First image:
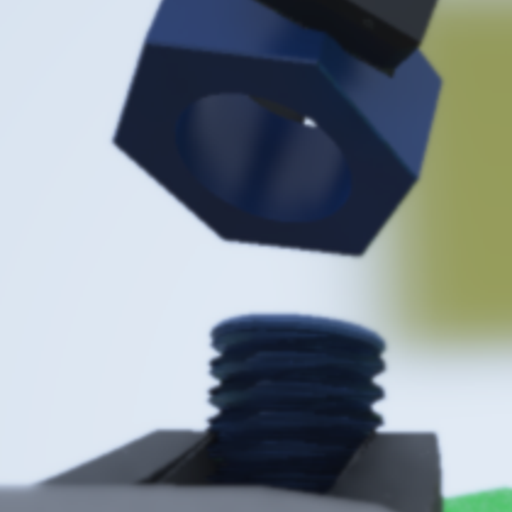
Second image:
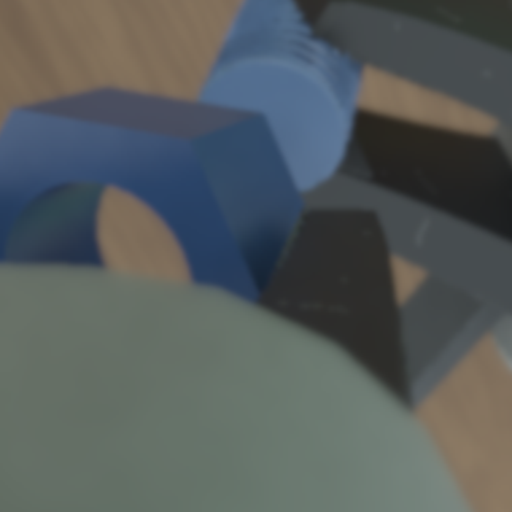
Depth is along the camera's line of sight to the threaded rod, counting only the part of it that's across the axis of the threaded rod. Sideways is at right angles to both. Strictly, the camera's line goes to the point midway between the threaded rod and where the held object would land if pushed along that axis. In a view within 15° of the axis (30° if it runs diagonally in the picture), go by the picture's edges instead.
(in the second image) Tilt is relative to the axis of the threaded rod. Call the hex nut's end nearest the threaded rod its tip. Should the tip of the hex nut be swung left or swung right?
It should be swung left.
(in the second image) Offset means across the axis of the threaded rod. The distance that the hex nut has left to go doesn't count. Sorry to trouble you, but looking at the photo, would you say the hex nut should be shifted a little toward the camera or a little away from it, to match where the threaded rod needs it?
toward
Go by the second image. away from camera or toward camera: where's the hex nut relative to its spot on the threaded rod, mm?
away from camera, 5 mm
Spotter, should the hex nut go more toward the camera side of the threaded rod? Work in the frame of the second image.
Yes
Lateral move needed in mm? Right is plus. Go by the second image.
5 mm
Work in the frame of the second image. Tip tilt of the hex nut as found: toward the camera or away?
As found, the tip is tilted 10° away from the camera.
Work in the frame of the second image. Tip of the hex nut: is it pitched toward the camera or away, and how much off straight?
Away, 10°
